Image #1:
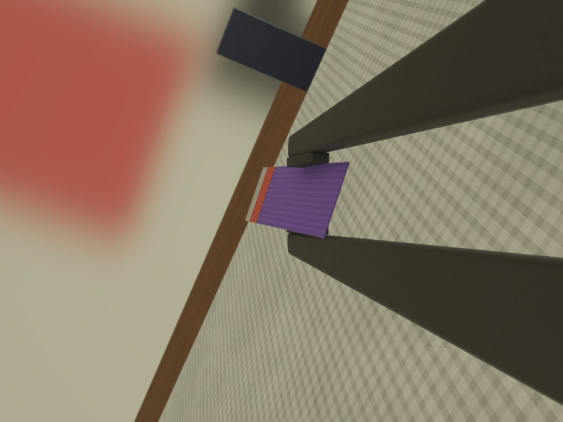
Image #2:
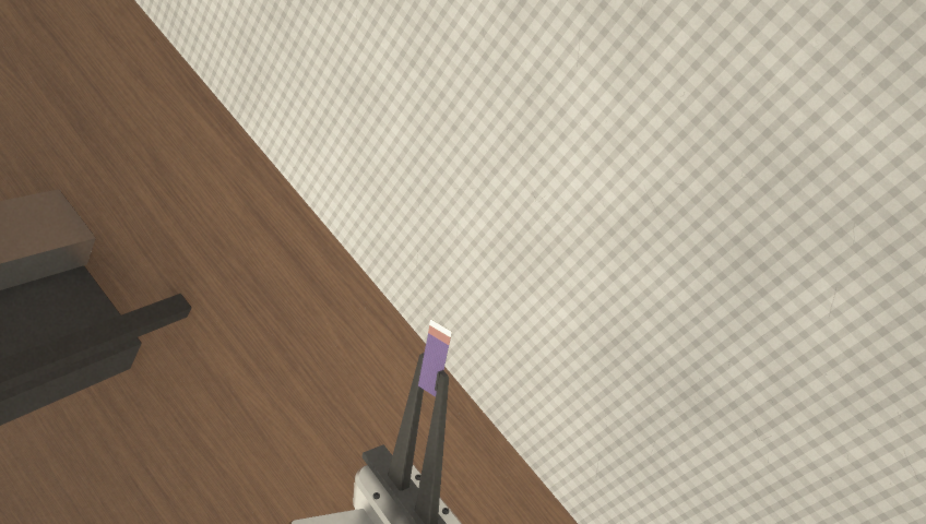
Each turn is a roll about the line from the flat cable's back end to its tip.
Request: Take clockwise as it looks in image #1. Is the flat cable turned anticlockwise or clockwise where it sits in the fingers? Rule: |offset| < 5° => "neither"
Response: Clockwise
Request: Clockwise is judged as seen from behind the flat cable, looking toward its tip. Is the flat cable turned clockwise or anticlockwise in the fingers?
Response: Clockwise
